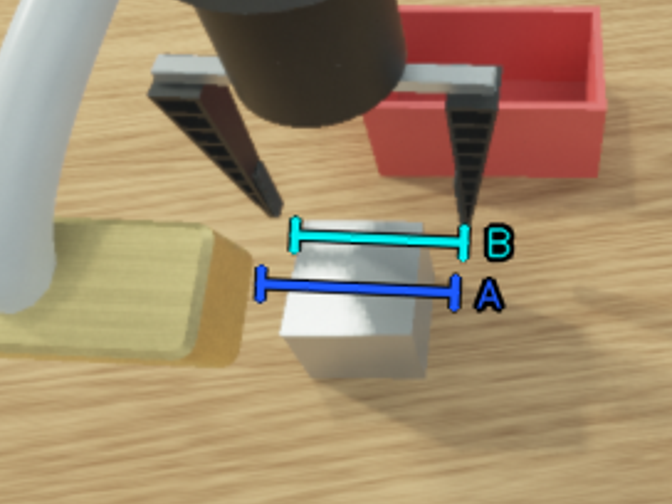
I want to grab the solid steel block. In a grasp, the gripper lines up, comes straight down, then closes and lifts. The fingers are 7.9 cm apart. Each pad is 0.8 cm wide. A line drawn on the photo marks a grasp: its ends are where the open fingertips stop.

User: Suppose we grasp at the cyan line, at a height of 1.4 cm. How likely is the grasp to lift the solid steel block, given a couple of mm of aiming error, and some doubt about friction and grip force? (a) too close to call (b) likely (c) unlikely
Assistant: c
